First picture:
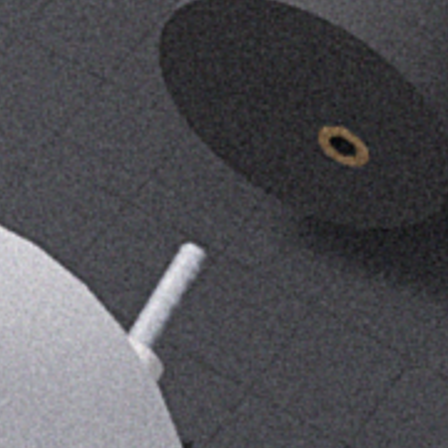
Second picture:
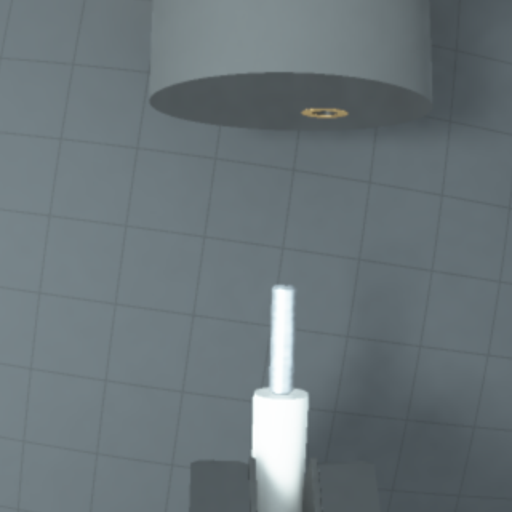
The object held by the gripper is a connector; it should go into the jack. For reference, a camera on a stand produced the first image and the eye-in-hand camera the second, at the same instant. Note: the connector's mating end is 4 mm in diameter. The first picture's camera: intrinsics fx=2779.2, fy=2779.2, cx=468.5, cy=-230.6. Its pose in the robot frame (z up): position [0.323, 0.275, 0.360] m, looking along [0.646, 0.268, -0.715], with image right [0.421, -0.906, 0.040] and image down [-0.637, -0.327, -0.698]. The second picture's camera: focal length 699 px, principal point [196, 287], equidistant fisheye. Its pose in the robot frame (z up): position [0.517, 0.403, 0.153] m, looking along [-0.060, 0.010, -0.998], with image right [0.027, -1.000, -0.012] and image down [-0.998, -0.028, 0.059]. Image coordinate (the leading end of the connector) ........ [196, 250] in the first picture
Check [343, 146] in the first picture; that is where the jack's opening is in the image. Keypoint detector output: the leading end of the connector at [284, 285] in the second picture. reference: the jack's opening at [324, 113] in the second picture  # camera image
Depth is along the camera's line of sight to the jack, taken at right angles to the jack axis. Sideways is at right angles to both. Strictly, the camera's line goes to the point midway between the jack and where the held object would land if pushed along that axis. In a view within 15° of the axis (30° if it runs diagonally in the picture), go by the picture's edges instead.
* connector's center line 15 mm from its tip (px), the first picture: [143, 338]
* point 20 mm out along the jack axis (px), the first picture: [279, 249]
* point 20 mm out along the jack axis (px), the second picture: [323, 226]
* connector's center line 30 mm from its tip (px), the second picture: [278, 461]
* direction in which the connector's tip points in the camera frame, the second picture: [0.01, -1.00, -0.10]
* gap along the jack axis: 30.0 mm
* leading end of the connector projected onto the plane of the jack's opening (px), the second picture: [288, 101]
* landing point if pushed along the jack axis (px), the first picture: [297, 94]
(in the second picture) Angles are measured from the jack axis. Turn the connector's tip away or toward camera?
away
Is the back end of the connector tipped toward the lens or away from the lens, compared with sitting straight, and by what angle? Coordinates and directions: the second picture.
Away from the lens, 2°
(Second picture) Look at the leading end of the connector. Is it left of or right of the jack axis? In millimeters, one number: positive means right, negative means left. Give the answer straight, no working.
-6.3
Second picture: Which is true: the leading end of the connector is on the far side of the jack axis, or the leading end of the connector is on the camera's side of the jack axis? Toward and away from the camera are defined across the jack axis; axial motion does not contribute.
camera's side
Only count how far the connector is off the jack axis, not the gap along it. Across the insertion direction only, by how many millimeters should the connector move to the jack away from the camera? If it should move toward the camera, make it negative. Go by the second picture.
+8.9 mm
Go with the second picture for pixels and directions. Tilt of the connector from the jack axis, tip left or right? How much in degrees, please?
0°
